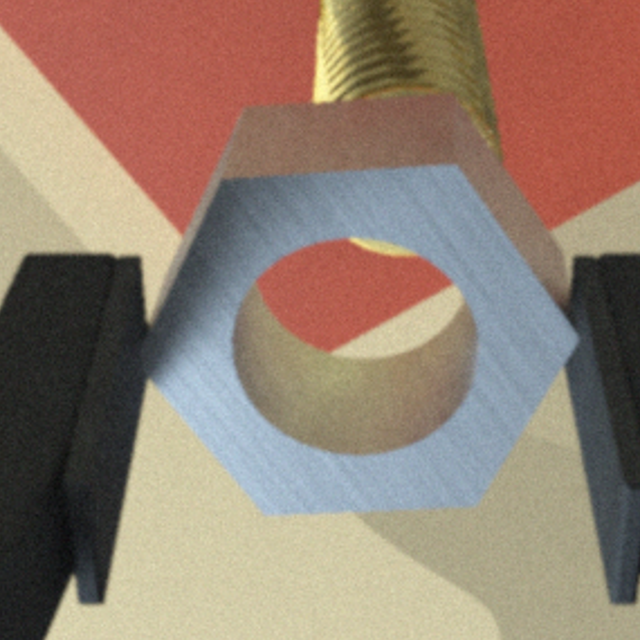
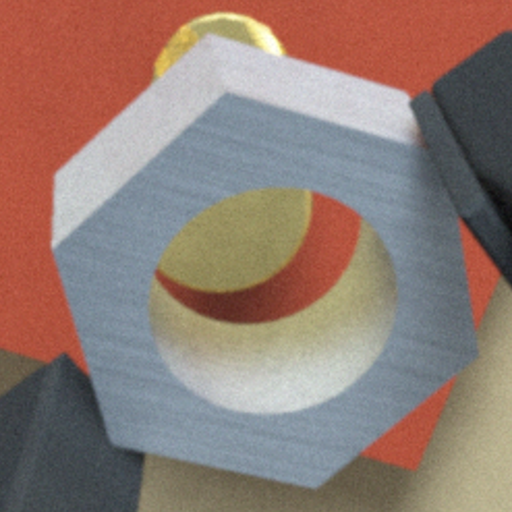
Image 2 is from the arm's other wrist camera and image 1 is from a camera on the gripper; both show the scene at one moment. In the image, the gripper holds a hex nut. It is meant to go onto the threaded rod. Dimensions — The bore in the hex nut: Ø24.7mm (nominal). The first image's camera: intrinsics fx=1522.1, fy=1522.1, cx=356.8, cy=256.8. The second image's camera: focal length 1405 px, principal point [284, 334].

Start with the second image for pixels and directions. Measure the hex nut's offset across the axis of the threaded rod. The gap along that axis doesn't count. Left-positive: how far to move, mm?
3.9 mm
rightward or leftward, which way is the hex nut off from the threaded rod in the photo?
rightward
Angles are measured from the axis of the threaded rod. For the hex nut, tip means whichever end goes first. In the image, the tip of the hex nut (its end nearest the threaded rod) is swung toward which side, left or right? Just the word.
left
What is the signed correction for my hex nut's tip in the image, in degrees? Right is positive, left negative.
6°
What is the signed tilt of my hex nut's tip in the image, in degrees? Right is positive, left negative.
-6°
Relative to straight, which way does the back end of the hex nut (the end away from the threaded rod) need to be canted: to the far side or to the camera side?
Camera side
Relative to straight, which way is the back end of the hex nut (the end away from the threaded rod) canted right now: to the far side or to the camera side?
Far side
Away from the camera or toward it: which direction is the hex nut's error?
Toward the camera.
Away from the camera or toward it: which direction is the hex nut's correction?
Away from the camera.
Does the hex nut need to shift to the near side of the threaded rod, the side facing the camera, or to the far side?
far
